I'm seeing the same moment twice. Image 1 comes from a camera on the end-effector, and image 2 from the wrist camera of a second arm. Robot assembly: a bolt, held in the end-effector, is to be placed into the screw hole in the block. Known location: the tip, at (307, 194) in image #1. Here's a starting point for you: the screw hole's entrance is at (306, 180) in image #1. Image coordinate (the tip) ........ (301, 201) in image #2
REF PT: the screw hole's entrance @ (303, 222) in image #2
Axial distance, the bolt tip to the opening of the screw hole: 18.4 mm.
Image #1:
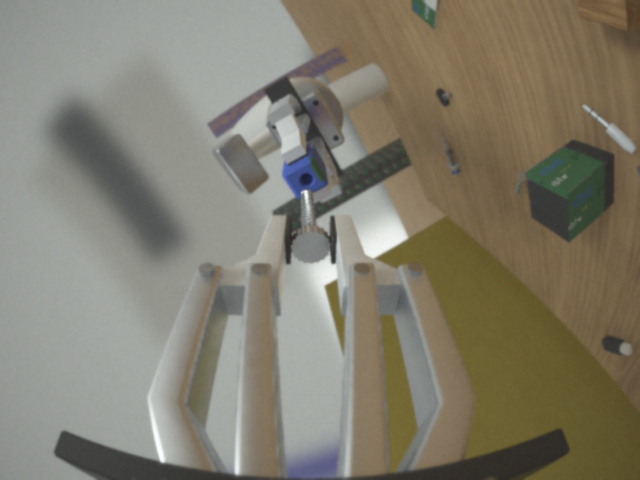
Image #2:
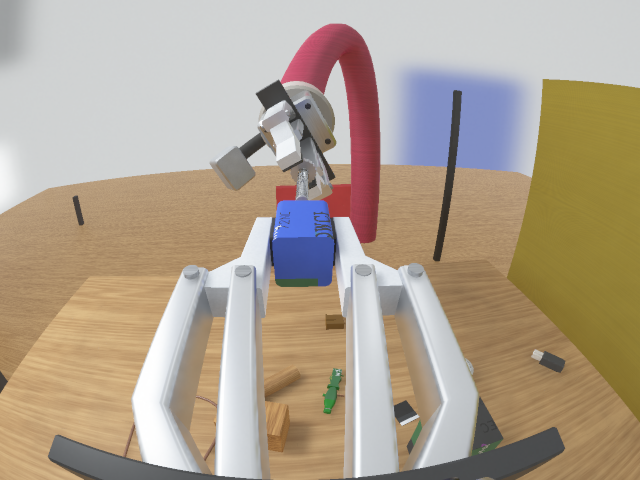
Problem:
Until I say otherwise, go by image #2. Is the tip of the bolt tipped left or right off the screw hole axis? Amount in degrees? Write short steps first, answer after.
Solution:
Tip at (301, 201)
30 mm back along its center line: (303, 177)
If it were straight, that would be at (301, 176)
The difference has a component of 1.5 px right
At about 1.89 px/mm, that's 1.5 / 1.89 = 0.8 mm
Its tail end leans asin(0.8 / 30) = 2° that way, so its tip points left
Answer: 2 degrees left
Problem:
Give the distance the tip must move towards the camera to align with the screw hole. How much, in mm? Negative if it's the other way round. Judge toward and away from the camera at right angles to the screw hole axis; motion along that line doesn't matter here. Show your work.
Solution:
Image #2: tip at (301, 201), screw hole at (303, 222)
Image #1: tip at (307, 194), screw hole at (306, 180)
Let g be the gap along the axis, d the offset away from image #2's camera, and s the offset to the right in image #2
s ≈ -0.4 mm
In image #2 it looks 9.2 mm out along the axis: 0.51 g - 0.86 d = 9.2
In image #1 it looks 0.0 mm across the axis (right is positive): 0.88 d + 0.47 s = 0.0
Solving: g = 18.4 mm, d = 0.2 mm
Answer: 0.2
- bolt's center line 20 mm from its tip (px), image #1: (308, 217)
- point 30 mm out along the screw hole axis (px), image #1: (307, 207)
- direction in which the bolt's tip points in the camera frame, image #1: [-0.05, -0.58, 0.81]
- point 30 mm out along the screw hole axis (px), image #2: (302, 190)
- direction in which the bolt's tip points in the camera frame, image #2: [0.01, 0.54, -0.84]
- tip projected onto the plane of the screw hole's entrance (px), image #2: (302, 222)
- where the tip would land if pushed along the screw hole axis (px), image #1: (306, 179)
